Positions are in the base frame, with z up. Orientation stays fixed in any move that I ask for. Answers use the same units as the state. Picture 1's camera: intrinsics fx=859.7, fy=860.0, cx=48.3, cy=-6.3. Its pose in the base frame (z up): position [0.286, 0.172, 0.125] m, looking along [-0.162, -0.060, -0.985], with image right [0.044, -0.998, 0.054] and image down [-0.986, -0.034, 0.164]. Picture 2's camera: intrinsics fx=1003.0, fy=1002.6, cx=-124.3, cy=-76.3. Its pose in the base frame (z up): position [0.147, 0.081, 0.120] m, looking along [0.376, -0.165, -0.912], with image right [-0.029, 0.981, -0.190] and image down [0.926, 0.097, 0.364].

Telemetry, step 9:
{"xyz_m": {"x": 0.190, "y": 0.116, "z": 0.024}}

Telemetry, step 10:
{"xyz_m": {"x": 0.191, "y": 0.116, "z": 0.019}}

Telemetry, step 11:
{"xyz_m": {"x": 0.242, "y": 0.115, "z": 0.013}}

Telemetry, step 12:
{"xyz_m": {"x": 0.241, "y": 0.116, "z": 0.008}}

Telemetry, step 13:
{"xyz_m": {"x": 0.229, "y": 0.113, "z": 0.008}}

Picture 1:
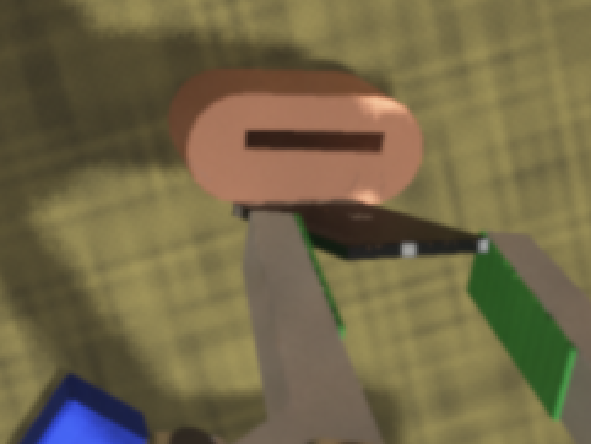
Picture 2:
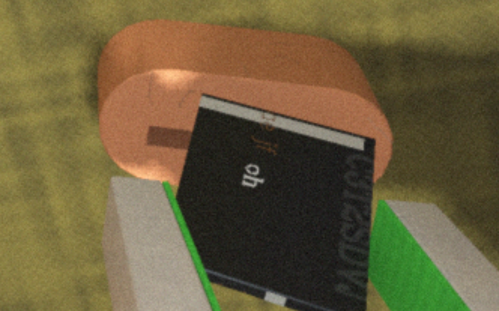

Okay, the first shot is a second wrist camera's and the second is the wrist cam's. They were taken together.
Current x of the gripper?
0.229 m

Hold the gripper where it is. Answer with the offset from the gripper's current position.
{"x": 0.000, "y": 0.000, "z": 0.000}

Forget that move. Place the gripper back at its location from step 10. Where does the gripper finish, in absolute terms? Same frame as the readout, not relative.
{"x": 0.191, "y": 0.116, "z": 0.019}

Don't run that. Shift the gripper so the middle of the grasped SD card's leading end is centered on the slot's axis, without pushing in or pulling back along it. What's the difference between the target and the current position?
{"x": 0.010, "y": -0.005, "z": 0.000}
